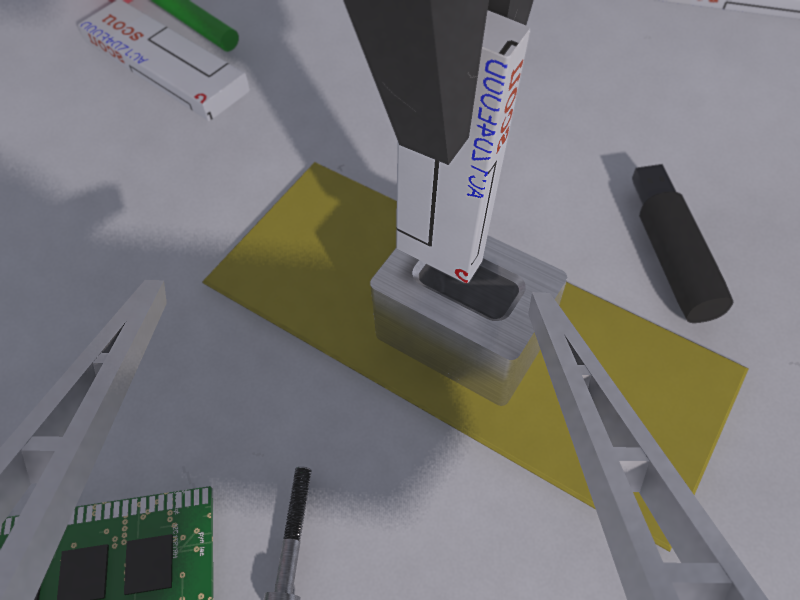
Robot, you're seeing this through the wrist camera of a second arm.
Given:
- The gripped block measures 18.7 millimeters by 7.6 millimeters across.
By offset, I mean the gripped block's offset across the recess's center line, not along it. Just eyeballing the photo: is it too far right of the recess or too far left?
It's too far left.
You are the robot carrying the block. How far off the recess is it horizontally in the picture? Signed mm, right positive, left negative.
-7 mm
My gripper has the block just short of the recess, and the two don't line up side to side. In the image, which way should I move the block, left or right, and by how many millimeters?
Right, 7 mm
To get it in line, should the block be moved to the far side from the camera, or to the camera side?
To the camera side, 3 mm.
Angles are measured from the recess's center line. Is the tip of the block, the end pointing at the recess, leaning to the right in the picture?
No
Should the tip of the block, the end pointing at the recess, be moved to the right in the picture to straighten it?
Yes
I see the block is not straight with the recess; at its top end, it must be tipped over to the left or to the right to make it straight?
It must be tipped to the left.
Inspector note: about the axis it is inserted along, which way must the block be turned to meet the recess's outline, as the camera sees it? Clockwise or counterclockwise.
clockwise
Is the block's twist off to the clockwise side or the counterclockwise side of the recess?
counterclockwise
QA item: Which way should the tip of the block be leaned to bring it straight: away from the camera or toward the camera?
The tip should be leaned 4° toward the camera.
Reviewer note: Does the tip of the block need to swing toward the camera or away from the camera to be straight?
The tip needs to swing 4° toward the camera.
